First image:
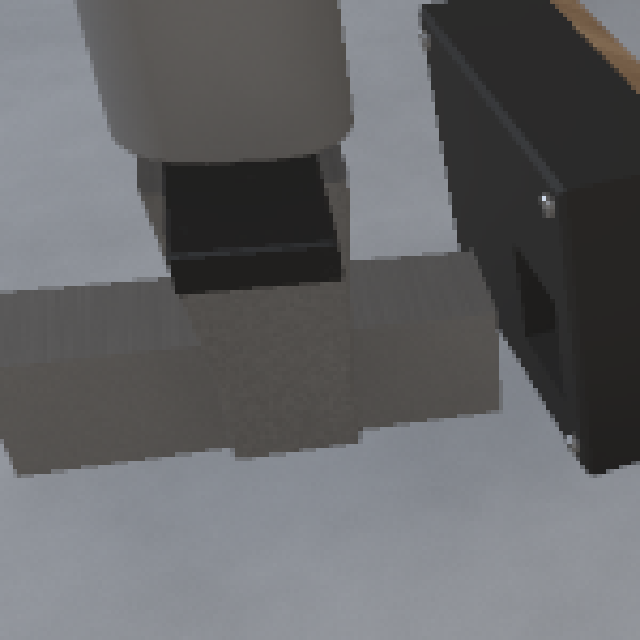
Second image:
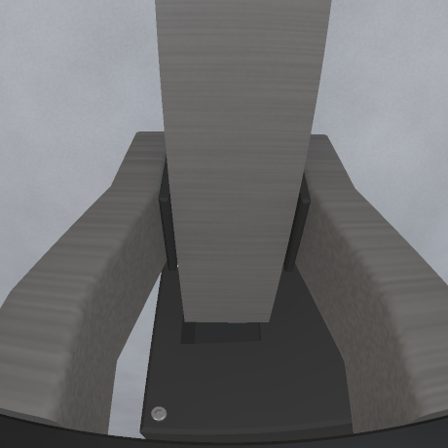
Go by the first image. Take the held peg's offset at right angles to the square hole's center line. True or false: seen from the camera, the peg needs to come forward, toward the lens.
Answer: True
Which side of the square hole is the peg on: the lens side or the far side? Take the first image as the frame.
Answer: the far side
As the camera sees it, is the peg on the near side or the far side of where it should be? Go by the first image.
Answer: the far side
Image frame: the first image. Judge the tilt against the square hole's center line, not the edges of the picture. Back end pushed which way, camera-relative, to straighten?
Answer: Toward the camera.
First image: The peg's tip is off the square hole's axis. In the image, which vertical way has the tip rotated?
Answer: Down
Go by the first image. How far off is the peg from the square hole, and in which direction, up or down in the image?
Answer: 0.8 mm up
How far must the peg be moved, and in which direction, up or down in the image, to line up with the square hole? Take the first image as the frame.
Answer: 0.8 mm down
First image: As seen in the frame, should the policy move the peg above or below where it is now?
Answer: Below
